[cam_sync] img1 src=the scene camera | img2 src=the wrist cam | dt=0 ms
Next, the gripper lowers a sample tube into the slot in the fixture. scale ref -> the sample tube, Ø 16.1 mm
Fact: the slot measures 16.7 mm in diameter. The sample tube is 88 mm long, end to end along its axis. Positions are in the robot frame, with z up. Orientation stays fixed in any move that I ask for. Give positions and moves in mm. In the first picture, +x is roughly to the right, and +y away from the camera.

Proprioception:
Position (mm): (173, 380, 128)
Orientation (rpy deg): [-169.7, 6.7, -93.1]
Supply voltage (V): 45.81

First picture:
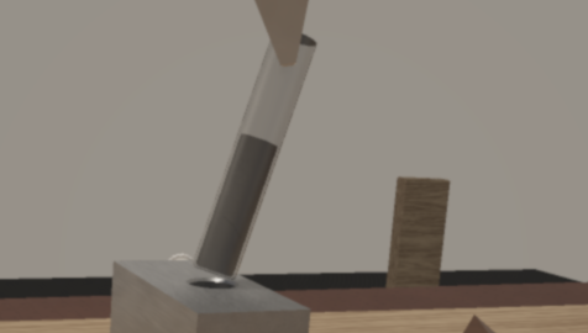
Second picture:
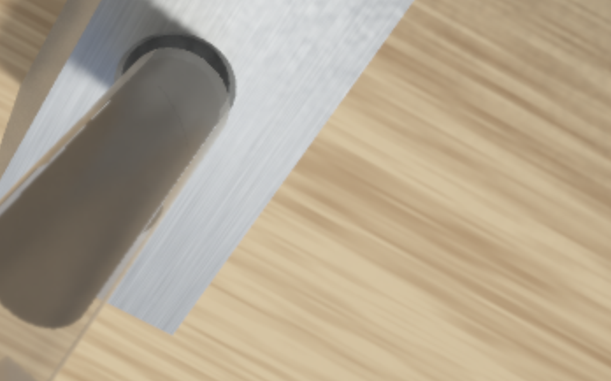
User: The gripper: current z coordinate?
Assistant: 128
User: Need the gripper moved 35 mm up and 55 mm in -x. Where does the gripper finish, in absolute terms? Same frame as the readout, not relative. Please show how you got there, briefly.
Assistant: Now at (173, 380, 128)
Move by (-55, 0, 35)
x: 173 - 55 = 118
y: 380 + 0 = 380
z: 128 + 35 = 163
Final answer: (118, 380, 163)
